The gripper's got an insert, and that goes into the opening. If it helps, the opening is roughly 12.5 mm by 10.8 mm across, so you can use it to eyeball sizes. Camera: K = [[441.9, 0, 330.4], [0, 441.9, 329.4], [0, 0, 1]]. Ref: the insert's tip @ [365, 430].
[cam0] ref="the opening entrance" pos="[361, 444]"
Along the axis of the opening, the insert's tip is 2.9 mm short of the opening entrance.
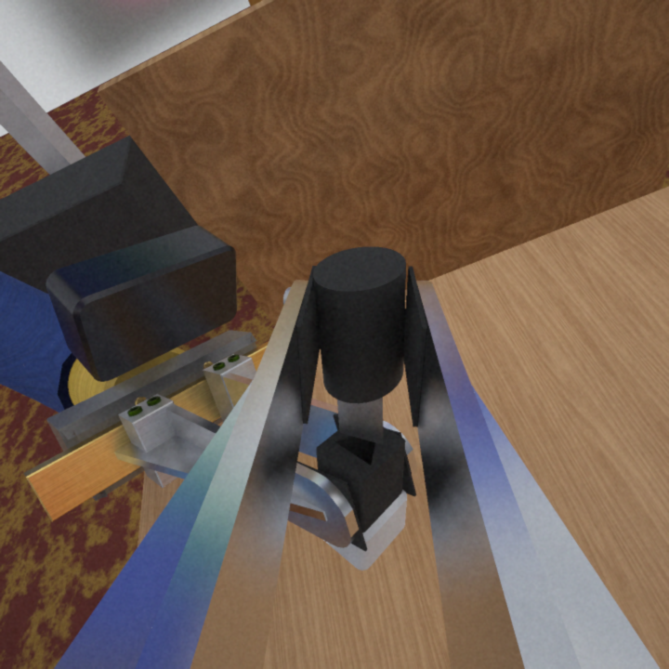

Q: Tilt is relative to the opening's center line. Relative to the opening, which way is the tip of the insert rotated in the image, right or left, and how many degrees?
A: Right, 2 degrees

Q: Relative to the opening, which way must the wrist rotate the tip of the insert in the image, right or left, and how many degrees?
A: Left, 2 degrees
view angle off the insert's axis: 46°

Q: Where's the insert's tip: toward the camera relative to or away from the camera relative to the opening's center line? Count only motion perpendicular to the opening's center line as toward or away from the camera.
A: away
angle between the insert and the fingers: 89°

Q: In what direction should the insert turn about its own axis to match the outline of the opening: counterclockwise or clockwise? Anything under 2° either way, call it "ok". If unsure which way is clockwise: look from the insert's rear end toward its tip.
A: clockwise

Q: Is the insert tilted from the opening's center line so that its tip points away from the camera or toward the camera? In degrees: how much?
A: 0°
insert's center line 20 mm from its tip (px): [363, 369]

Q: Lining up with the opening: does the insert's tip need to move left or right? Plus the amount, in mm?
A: left, 1.3 mm

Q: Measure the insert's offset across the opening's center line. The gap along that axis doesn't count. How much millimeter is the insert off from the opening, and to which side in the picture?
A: 1.3 mm to the right
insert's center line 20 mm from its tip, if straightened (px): [366, 369]
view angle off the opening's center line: 44°
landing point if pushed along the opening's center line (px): [365, 438]

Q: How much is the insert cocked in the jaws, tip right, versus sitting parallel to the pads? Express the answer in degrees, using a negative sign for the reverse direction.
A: 3
